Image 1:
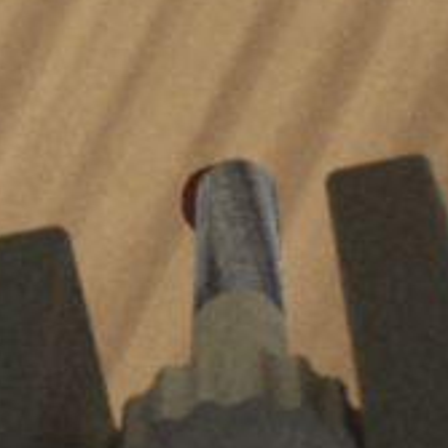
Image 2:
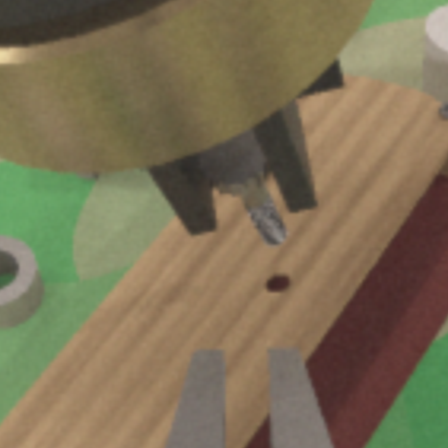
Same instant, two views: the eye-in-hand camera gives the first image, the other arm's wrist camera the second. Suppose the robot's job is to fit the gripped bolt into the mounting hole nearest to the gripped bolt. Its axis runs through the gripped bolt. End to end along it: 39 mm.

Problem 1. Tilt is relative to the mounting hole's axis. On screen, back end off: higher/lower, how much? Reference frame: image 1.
Lower, 19°
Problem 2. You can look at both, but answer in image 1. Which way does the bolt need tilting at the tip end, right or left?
Right
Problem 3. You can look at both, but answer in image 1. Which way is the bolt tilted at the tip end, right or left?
Left
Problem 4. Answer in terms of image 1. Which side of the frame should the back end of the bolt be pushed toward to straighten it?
Left
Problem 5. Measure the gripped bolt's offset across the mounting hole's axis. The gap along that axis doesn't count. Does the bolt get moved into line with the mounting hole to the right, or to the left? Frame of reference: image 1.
left
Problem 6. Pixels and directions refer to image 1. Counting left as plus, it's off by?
-2.1 mm
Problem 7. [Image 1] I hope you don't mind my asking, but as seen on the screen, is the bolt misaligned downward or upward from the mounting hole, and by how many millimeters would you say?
Upward, 1.9 mm
